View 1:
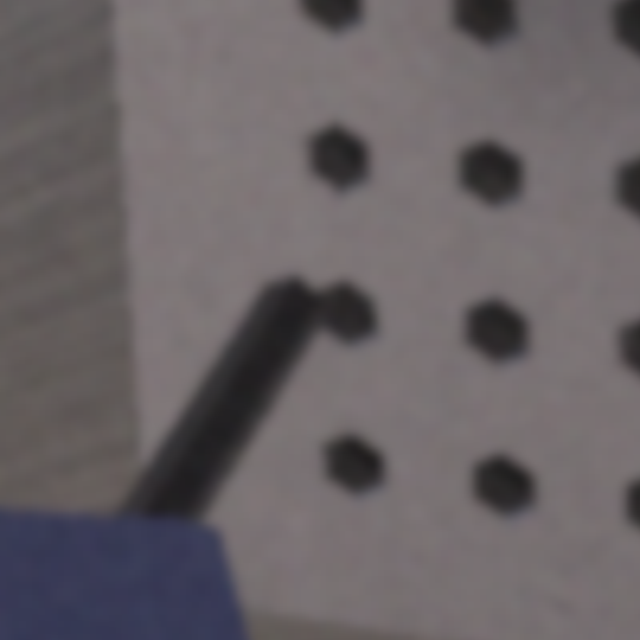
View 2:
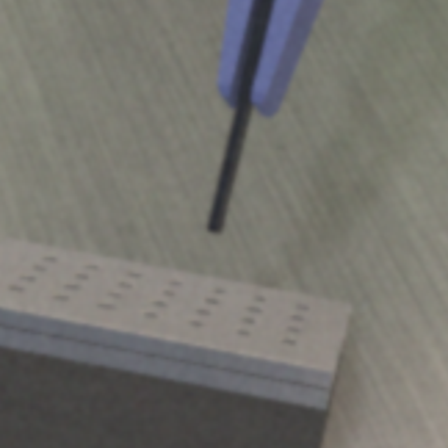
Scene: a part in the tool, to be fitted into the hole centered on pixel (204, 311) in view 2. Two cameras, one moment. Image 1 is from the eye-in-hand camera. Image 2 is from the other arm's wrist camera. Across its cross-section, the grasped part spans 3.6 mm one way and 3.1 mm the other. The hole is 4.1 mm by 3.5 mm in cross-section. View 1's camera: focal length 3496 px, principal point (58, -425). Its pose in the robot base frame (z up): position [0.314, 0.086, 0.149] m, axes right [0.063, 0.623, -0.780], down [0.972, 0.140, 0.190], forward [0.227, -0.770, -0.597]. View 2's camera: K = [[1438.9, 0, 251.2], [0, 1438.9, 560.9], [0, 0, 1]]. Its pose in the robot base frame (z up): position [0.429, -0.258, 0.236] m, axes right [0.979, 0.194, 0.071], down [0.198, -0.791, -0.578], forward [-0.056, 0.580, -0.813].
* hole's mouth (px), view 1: (490, 175)
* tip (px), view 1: (295, 302)
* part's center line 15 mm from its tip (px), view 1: (194, 461)
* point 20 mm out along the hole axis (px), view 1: (379, 329)
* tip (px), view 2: (213, 231)
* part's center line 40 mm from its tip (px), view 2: (263, 27)
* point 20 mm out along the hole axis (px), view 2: (218, 217)
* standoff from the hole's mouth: 18.1 mm
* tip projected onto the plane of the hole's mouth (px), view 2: (200, 318)
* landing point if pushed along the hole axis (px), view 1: (401, 167)
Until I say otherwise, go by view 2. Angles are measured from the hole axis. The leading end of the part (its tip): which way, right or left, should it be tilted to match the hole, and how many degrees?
Right, 5.4°
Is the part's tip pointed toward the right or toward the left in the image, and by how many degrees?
Toward the left, 5.4°
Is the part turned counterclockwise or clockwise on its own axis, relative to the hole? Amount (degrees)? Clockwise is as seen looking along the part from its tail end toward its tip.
clockwise, 9.3°
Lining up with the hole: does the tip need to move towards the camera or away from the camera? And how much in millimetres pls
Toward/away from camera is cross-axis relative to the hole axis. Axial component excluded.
away, 5.1 mm
